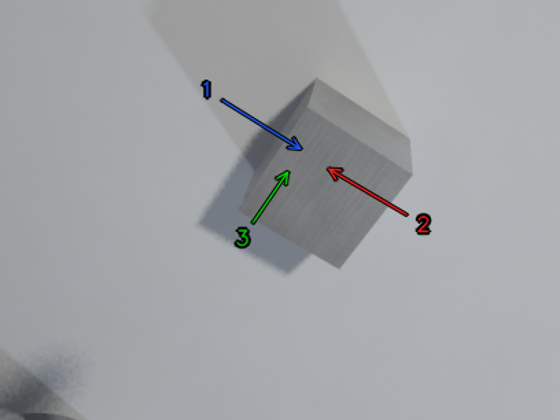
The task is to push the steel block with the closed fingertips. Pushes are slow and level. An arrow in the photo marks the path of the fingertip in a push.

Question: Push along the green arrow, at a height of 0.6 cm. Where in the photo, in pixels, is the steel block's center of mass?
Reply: (328, 173)

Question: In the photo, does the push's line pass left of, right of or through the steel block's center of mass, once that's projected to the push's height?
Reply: Left of it

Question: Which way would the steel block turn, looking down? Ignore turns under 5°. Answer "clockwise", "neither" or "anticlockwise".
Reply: clockwise
